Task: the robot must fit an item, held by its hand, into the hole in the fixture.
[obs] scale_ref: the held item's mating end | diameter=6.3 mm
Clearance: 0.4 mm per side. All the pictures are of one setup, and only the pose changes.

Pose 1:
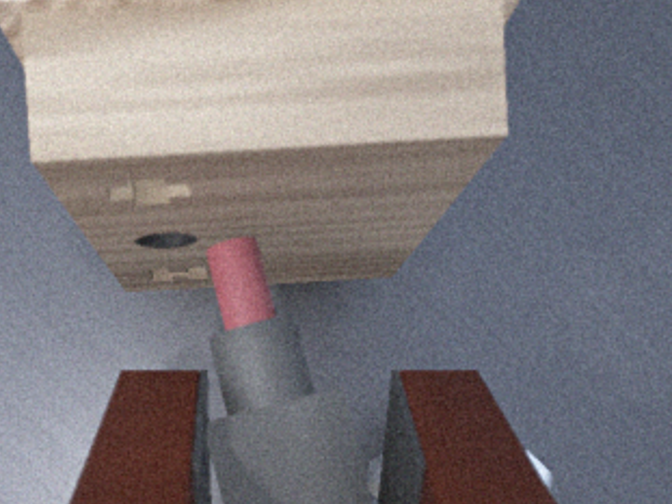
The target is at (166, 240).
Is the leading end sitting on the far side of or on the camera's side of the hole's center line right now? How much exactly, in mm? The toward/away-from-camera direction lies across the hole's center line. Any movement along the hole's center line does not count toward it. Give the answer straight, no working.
Camera's side, 5.8 mm
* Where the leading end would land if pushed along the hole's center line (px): (230, 225)

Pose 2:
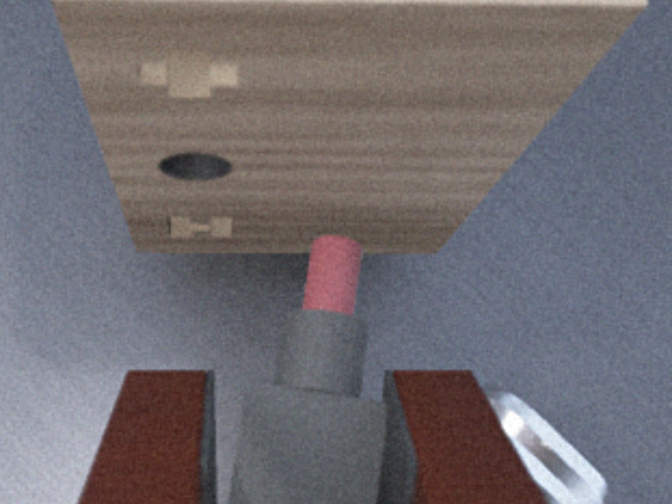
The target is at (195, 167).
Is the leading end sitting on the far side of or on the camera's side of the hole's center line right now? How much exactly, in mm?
Far side, 16.4 mm
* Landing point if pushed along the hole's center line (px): (337, 216)
